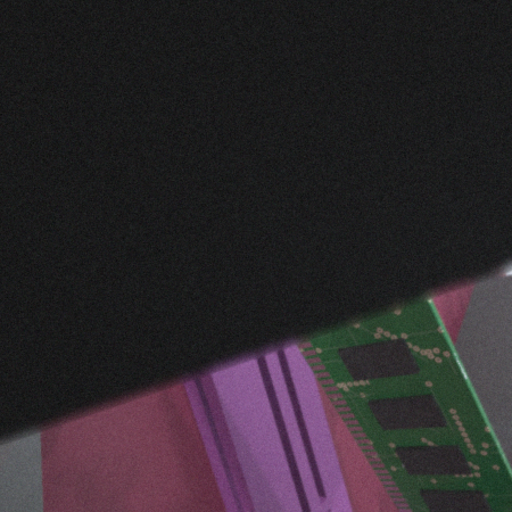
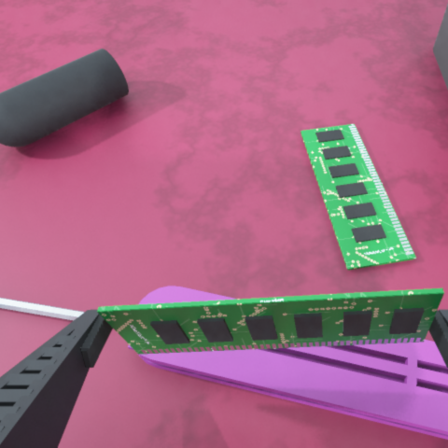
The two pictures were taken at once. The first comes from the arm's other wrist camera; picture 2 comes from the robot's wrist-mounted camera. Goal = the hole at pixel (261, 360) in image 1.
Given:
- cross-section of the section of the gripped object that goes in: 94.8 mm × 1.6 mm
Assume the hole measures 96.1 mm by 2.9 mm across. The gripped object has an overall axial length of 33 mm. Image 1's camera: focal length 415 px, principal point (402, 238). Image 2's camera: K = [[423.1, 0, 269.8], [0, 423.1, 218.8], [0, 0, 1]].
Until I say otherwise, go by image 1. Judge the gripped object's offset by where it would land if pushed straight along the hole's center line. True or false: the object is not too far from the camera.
True

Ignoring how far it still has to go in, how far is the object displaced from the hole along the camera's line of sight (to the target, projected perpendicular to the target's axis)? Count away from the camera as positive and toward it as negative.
-5.7 mm

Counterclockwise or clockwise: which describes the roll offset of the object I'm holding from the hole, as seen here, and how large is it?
Counterclockwise, 13.2°.

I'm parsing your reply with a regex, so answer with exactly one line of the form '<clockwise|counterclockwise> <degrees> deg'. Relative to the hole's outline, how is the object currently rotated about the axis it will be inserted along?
counterclockwise 13.2 deg

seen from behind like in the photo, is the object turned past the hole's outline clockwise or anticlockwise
anticlockwise

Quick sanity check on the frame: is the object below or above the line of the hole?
Below

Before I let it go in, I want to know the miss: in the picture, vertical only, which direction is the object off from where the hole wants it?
Down

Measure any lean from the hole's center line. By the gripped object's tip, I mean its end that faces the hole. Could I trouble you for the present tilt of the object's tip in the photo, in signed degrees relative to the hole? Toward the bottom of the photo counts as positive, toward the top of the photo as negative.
+5.9°

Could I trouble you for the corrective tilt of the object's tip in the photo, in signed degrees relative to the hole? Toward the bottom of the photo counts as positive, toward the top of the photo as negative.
-5.9°

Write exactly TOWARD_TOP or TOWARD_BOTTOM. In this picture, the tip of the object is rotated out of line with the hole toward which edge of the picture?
TOWARD_BOTTOM

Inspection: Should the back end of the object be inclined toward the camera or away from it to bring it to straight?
The back end should be inclined 3.4° away from the camera.

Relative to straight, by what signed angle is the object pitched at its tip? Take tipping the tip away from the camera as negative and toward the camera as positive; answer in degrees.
-3.4°

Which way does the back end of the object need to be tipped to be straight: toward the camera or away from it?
The back end needs to be tipped away from the camera.
